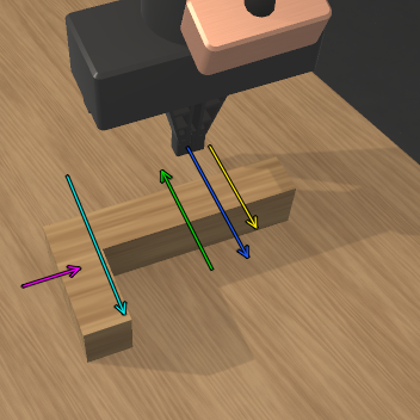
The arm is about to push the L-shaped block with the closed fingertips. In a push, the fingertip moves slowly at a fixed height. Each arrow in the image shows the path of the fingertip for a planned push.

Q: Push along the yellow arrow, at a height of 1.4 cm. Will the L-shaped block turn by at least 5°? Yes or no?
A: Yes

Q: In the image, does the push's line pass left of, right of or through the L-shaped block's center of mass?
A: Right of it

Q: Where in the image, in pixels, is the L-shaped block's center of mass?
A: (153, 242)

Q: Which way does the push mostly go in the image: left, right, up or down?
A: down

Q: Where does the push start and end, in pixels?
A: From (209, 146) to (256, 227)
